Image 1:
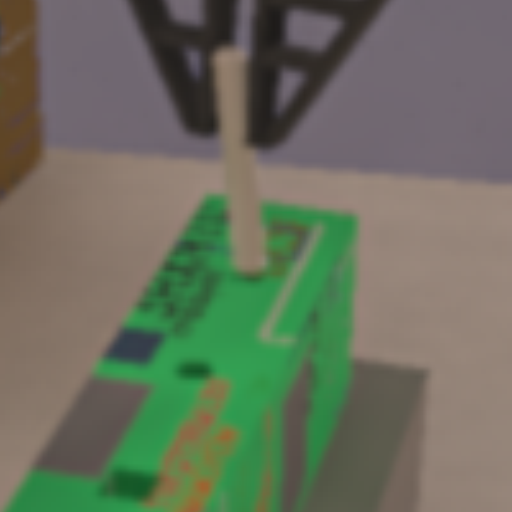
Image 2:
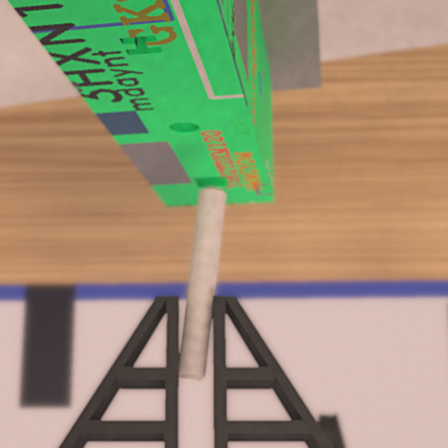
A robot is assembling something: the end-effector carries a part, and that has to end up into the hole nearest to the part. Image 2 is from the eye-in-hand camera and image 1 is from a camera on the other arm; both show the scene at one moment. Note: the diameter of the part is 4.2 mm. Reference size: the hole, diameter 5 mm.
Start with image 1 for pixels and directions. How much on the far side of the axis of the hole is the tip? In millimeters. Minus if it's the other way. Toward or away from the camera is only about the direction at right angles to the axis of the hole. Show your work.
Image 1: tip at [250, 269], hole at [195, 369]
Image 2: tip at [213, 189], hole at [184, 128]
Let g be the gap along the axis, d the offset away from image 1's camera, and s the offset to the right in image 1
s ≈ 7.2 mm
In image 1 it looks 13.5 mm out along the axis: 0.87 g + 0.49 d - 0.01 s = 13.5
In image 2 it looks 9.3 mm out along the axis: 0.93 g - 0.33 d - 0.16 s = 9.3
Solving: g = 12.9 mm, d = 4.8 mm
=> 4.8
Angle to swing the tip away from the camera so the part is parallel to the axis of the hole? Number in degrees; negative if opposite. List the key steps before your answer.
Tip at [250, 269]
20 mm back along its center line: [236, 124]
If it were straight, that would be at [253, 126]
The difference has a component of 3.1 px further from the camera
At about 3.12 px/mm, that's 3.1 / 3.12 = 1.0 mm
Its back end leans asin(1.0 / 20) = 3° that way, so its tip points nearer to the camera
=> 3
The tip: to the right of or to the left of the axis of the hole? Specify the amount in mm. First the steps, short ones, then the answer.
Tip at [250, 269], hole at [195, 369]
Gap along the axis ≈ 12.9 mm
Pushed straight in, it lands at [248, 354]
Its miss has a component of 53.3 px to the right
Scale that way ≈ 7.35 px/mm
Offset = 53.3 / 7.35 = 7.3 mm
=> 7.3 mm right
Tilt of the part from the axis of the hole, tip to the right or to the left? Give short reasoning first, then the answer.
Tip at [250, 269]
20 mm back along its center line: [236, 124]
If it were straight, that would be at [253, 126]
The difference has a component of 16.6 px to the left
At about 7.84 px/mm, that's 16.6 / 7.84 = 2.1 mm
Its back end leans asin(2.1 / 20) = 6° that way, so its tip points to the right
=> Right
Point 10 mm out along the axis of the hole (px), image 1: [195, 303]
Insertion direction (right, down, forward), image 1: [-0.07, 0.79, 0.61]
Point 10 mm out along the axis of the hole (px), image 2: [184, 185]
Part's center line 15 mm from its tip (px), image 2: [202, 283]
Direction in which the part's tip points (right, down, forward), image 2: [0.12, -0.96, 0.25]
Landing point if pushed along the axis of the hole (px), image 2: [212, 111]
